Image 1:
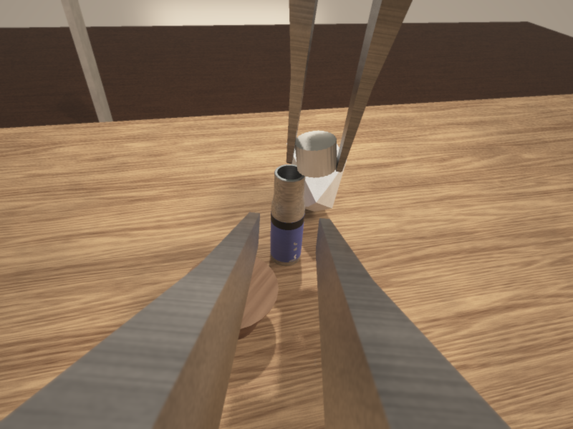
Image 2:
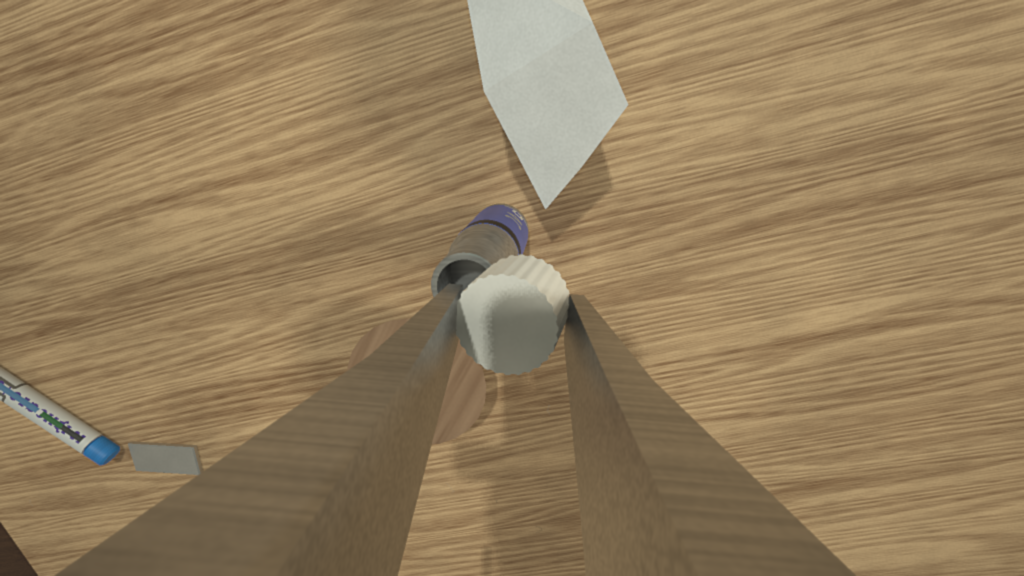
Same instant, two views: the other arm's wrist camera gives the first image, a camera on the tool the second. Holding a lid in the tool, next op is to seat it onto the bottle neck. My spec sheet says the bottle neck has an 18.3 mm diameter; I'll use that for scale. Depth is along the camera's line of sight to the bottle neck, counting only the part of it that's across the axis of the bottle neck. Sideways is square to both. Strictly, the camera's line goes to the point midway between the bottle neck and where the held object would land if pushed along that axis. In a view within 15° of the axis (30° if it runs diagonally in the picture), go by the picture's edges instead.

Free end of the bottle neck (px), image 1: [290, 172]
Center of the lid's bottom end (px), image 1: [317, 166]
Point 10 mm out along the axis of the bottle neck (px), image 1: [290, 157]
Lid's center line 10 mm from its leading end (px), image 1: [316, 151]
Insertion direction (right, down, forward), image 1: [-0.04, 0.76, 0.65]
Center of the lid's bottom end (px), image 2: [523, 300]
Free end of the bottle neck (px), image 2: [465, 288]
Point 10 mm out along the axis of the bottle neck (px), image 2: [457, 301]
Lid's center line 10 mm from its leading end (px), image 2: [512, 314]
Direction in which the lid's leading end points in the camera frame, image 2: [0.26, -0.30, 0.92]
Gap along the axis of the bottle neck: 5.5 mm
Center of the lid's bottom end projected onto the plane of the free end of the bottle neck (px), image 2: [525, 292]
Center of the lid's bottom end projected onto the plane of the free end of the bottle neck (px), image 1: [316, 174]

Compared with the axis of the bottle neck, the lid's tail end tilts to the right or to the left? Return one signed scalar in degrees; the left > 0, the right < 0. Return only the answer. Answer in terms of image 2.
8
